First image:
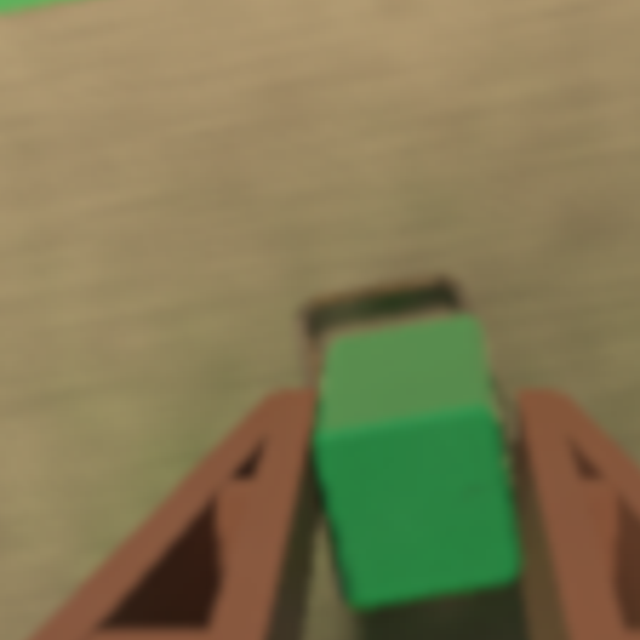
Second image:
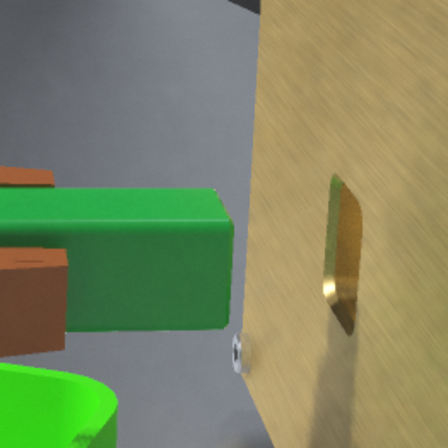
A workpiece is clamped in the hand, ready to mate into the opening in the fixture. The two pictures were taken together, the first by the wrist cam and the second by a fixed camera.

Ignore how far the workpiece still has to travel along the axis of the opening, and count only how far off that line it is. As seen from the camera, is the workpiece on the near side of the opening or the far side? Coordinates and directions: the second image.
near

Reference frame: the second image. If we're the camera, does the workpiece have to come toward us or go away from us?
away from us
